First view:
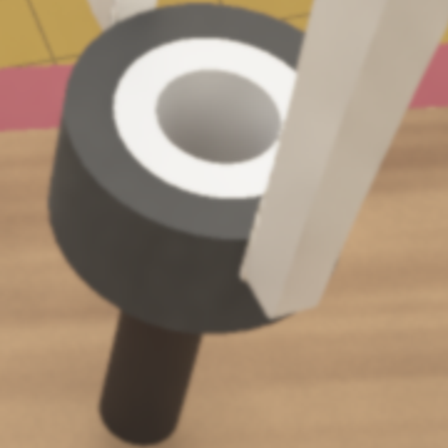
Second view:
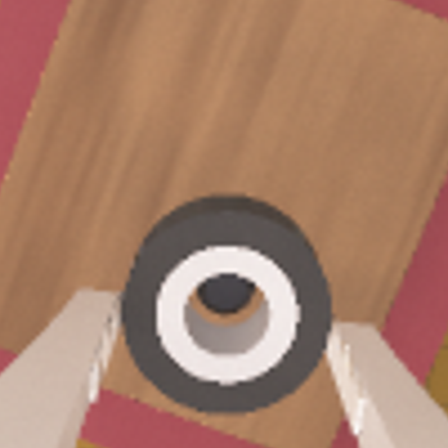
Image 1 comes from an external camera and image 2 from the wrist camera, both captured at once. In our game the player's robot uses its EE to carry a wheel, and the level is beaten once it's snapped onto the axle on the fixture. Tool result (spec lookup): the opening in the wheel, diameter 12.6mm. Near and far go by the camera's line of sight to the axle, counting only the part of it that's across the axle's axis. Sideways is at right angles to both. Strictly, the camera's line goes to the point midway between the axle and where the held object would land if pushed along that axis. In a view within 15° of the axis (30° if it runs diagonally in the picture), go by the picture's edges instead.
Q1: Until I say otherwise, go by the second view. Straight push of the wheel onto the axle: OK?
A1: Yes. It's lined up and straight, so guide it straight on.
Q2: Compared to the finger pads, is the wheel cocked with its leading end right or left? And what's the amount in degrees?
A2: 0 deg
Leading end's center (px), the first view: [192, 218]
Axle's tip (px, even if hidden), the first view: [185, 228]
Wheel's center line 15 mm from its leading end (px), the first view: [214, 129]
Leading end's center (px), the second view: [226, 288]
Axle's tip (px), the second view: [225, 289]
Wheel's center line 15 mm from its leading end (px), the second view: [226, 311]
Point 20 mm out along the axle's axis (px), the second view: [227, 321]
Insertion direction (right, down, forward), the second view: [-0.01, -0.09, 1.00]
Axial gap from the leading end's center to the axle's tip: 1.5 mm
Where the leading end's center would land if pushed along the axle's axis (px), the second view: [225, 285]
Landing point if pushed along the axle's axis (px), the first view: [190, 226]
